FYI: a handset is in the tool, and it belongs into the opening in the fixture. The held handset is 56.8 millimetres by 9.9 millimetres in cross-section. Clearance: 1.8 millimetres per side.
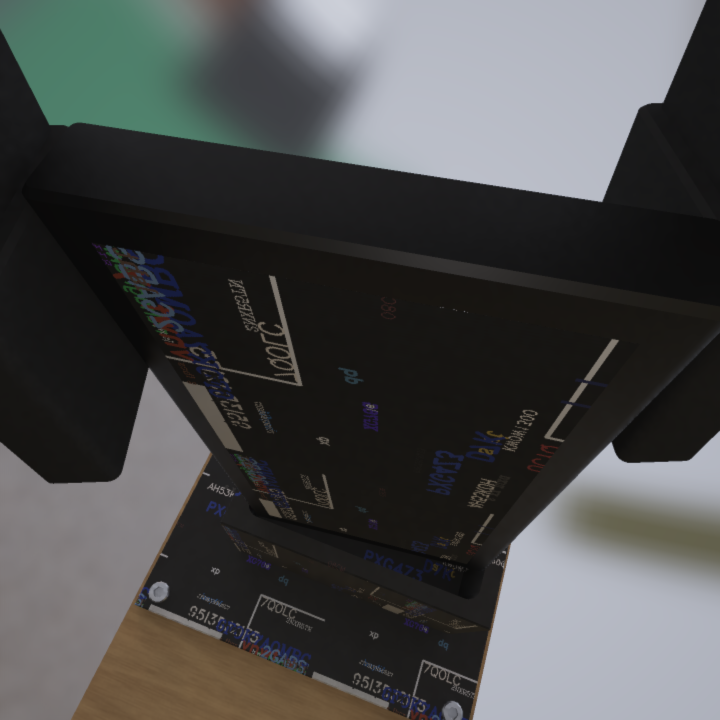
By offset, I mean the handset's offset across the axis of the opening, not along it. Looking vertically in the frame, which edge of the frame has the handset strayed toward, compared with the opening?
The top edge

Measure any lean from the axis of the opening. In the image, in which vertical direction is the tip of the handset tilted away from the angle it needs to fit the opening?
Down

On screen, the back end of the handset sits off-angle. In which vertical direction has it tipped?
Up

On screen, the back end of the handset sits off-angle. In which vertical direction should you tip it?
Down

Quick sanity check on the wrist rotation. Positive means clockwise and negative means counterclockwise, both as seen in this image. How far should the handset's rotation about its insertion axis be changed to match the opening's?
6°

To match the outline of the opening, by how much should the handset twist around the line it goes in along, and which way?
Clockwise, 6°.

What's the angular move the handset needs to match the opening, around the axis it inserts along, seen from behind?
6 degrees clockwise

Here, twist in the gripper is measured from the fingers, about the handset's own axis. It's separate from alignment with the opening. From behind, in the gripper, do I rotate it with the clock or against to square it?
against

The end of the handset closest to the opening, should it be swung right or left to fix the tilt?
It should be swung left.

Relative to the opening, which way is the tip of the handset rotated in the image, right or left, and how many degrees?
Right, 6 degrees

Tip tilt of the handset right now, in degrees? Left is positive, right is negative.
-6°
